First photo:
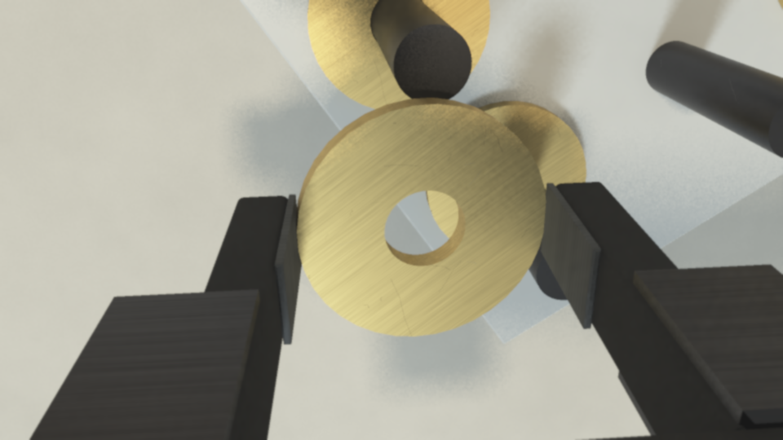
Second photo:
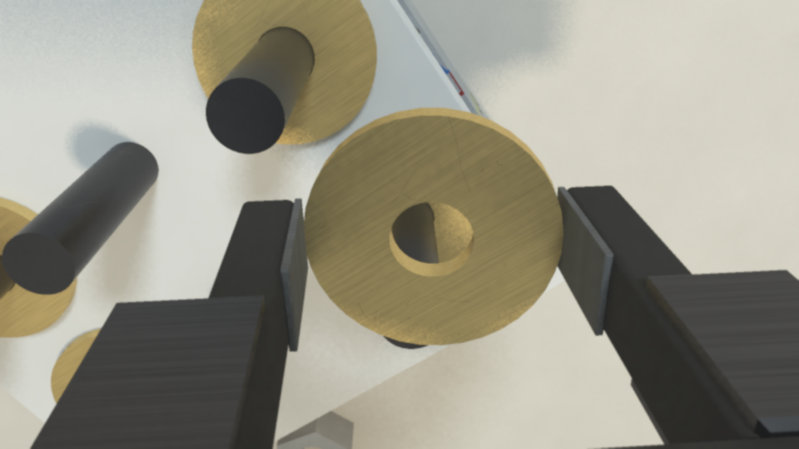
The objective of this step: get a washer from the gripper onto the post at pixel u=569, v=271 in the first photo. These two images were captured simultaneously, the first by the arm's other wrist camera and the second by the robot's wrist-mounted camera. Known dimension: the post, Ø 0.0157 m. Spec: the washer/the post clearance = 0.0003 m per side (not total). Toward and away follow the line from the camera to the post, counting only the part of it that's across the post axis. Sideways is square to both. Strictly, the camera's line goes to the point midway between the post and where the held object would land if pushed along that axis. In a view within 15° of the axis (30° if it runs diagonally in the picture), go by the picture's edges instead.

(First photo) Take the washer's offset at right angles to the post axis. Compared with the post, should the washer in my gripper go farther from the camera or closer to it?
It should go farther from the camera.
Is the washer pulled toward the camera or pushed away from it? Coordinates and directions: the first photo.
pulled
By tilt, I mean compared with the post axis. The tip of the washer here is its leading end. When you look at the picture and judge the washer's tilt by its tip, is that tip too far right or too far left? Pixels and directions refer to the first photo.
The tip is too far left.
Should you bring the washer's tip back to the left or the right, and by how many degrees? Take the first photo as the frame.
The right, 4.1°
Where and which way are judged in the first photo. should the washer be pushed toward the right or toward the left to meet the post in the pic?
toward the right
